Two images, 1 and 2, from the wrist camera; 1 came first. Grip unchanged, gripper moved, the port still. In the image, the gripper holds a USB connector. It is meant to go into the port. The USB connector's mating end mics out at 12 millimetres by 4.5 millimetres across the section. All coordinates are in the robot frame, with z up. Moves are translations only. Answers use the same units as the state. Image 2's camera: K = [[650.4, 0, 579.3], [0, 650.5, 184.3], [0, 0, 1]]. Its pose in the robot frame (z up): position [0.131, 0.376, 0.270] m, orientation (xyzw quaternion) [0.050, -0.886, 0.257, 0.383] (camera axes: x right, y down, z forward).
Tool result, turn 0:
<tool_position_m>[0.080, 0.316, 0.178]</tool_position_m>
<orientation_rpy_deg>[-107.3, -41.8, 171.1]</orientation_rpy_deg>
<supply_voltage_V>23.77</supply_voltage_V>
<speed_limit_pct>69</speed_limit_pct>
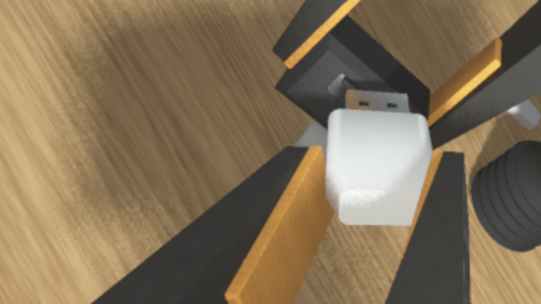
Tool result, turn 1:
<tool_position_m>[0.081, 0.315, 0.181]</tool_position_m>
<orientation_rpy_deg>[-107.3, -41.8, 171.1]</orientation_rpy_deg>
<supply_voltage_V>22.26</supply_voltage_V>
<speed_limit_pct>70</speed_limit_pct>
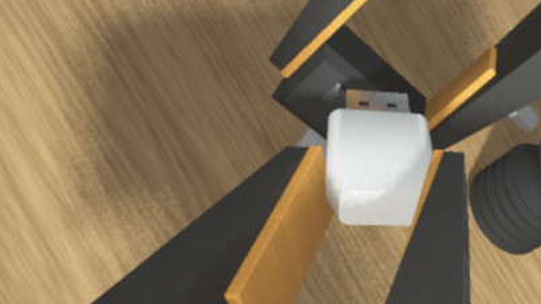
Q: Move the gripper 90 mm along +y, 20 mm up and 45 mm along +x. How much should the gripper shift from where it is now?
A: [0.045, 0.090, 0.020]

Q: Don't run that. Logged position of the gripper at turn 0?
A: [0.080, 0.316, 0.178]
